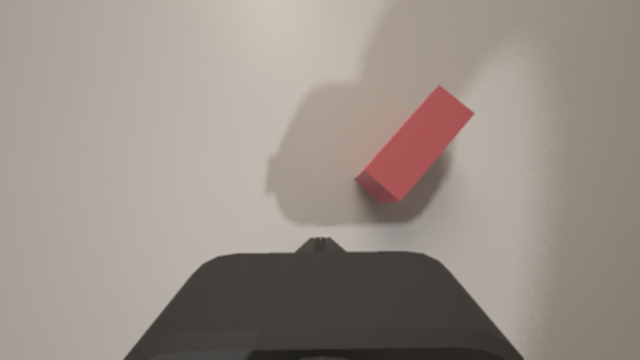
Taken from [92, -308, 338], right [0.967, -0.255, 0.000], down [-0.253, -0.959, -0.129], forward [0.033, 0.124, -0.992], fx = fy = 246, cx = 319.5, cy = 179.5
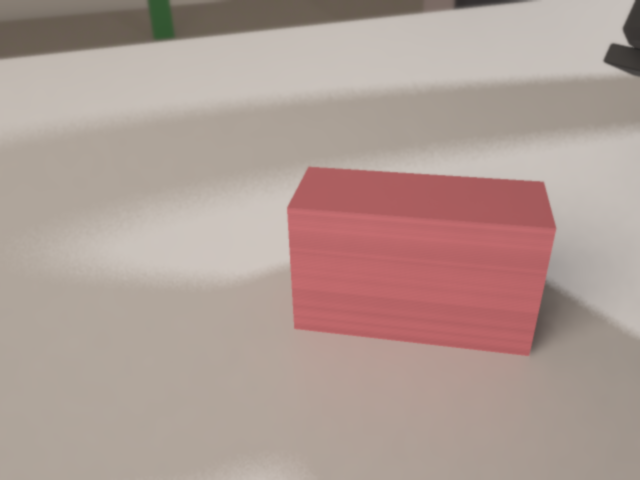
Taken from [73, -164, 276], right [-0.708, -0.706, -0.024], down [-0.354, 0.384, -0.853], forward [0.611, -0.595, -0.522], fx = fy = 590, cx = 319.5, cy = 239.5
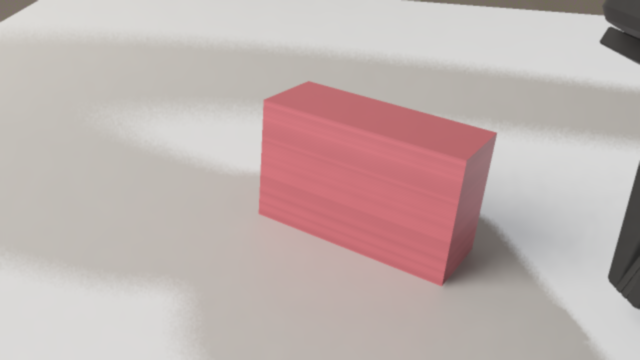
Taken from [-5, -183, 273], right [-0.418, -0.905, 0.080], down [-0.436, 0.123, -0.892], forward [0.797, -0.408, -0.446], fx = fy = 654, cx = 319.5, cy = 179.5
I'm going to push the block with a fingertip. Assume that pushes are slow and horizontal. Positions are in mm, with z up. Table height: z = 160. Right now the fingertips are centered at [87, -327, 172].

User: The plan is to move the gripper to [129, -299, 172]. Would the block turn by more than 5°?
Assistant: No.

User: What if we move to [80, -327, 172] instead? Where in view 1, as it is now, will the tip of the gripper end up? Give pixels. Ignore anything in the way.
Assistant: [309, 243]

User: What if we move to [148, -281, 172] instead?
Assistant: [388, 152]

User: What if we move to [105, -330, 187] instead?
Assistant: [351, 242]
